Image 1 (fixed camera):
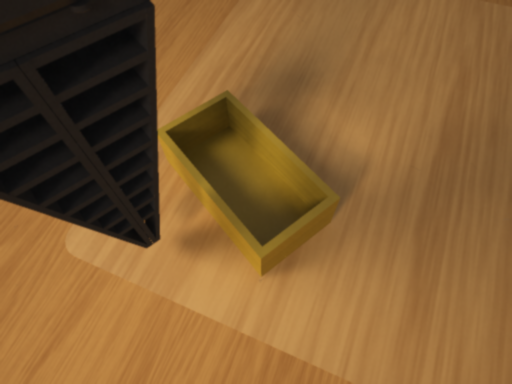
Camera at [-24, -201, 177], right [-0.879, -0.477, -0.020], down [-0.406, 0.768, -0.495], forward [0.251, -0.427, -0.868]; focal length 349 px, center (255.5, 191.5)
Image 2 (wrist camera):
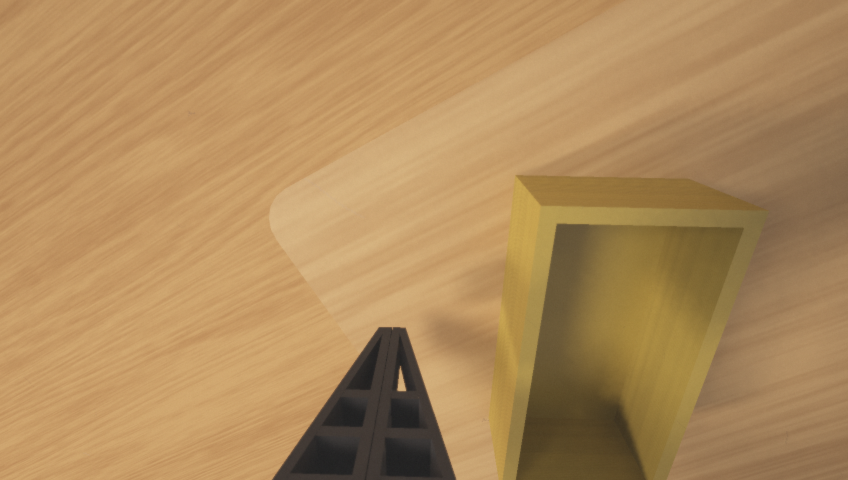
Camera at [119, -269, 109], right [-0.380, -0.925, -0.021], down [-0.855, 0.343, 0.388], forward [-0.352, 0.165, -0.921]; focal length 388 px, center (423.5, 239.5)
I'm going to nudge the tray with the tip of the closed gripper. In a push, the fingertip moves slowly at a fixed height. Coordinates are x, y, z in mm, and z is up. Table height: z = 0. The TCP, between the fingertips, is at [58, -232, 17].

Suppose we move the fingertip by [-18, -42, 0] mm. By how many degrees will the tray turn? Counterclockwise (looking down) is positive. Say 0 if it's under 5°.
0
